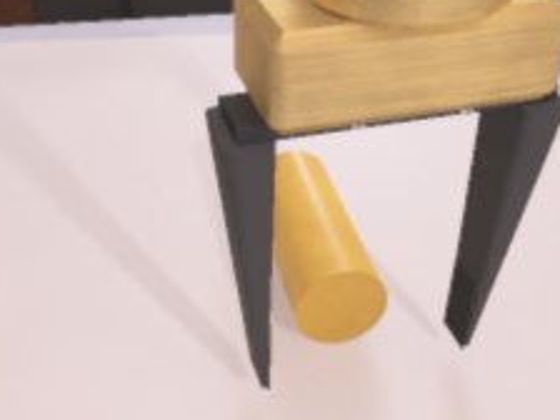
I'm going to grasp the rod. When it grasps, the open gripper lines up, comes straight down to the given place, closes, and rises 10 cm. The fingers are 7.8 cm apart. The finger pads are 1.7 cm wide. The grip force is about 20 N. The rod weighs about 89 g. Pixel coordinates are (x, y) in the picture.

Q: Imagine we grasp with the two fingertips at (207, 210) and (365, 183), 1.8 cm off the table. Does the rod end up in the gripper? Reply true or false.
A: true
